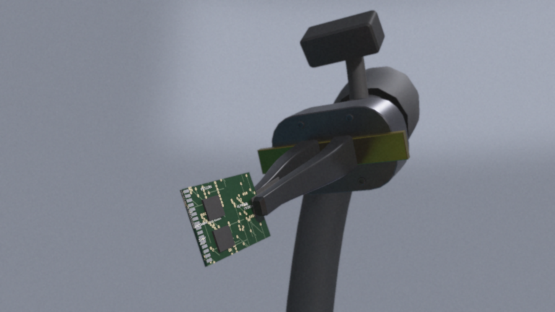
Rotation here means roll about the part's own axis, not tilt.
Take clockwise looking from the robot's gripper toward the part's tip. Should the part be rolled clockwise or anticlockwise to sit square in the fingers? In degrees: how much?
12 degrees anticlockwise

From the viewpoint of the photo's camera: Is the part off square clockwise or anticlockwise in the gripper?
Anticlockwise

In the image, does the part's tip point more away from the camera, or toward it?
Toward

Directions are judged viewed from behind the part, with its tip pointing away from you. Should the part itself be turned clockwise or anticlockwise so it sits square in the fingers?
Anticlockwise
